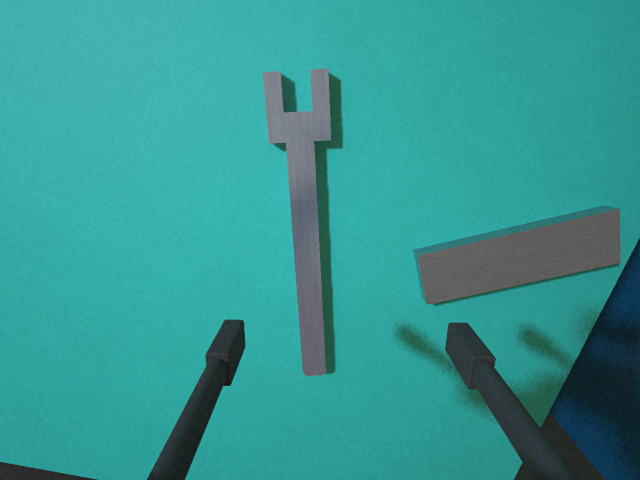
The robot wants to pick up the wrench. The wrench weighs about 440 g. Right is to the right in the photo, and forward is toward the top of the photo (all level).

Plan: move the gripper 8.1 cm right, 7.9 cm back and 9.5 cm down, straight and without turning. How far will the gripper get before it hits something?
All the way

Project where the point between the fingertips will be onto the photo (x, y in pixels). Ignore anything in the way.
(444, 359)
